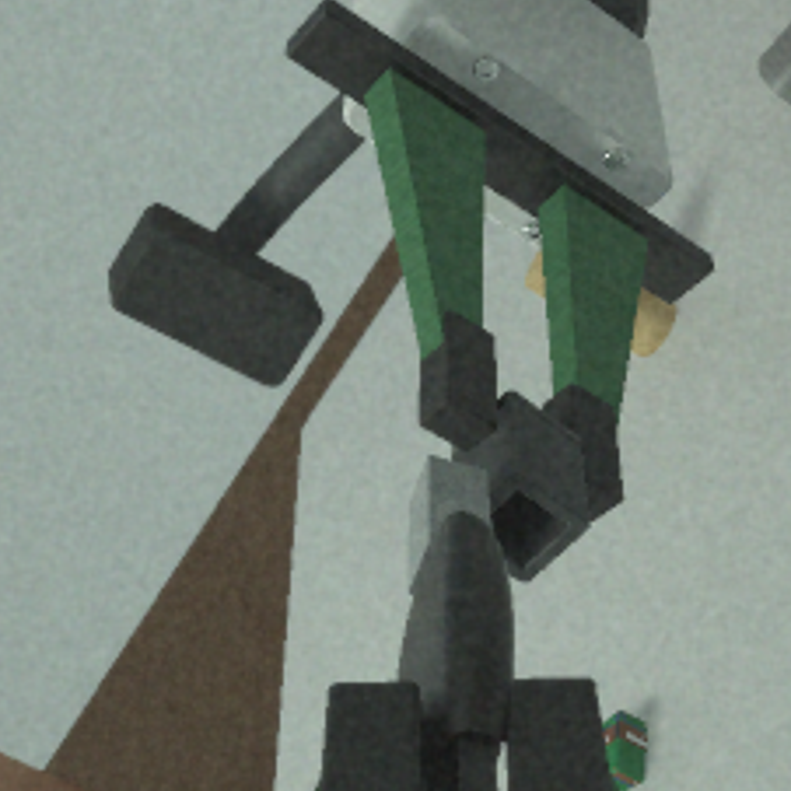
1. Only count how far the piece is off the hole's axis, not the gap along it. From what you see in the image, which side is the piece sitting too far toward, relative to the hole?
The left

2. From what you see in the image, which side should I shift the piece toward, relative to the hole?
The right

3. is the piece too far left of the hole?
yes

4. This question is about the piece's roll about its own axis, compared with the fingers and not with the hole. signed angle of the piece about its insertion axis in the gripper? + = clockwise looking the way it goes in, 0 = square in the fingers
+20°

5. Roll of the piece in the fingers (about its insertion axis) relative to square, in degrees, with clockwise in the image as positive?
20°

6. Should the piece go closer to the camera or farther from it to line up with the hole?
Farther

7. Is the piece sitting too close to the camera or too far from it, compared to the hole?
Too close

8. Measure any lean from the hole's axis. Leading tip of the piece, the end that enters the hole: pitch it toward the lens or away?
Toward the lens

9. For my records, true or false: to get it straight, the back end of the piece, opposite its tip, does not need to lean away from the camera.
False

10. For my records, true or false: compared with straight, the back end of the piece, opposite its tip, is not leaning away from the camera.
True

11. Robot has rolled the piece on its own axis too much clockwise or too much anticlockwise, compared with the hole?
anticlockwise
